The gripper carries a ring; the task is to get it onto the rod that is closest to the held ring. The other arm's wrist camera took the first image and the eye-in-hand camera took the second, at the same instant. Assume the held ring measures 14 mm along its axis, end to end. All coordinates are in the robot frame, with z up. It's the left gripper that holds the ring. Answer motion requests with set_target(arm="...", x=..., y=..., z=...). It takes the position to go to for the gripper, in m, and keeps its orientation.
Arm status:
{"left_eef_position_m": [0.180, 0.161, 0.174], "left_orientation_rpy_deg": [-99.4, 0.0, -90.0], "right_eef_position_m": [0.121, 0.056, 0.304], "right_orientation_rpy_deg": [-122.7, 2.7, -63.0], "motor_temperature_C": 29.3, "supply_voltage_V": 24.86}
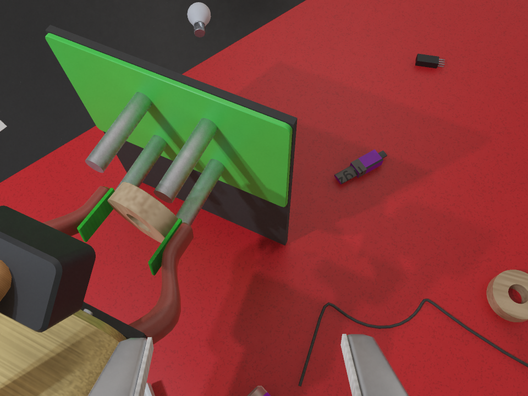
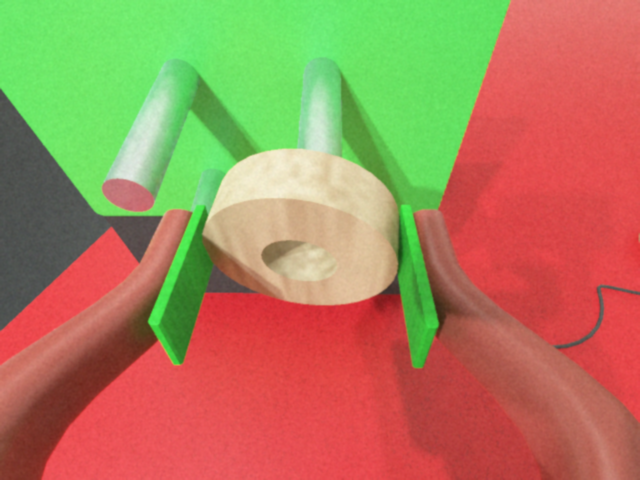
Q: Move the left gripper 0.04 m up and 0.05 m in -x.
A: set_target(arm="left", x=0.130, y=0.161, z=0.214)
